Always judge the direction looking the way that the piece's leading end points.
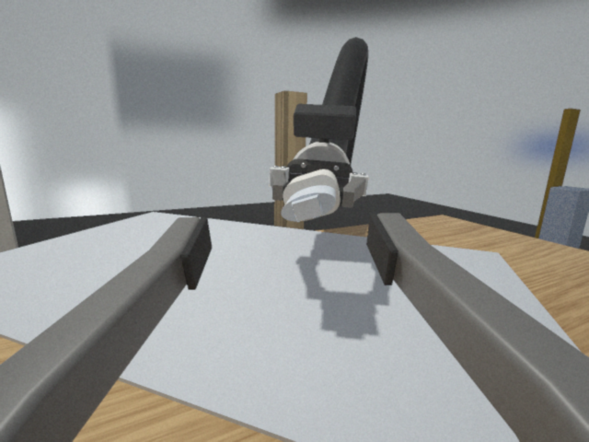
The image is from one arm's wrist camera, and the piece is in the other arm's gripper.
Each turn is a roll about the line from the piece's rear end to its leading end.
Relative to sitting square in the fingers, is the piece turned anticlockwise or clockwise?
clockwise
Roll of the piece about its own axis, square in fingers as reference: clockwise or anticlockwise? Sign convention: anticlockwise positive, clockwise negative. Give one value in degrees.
-22
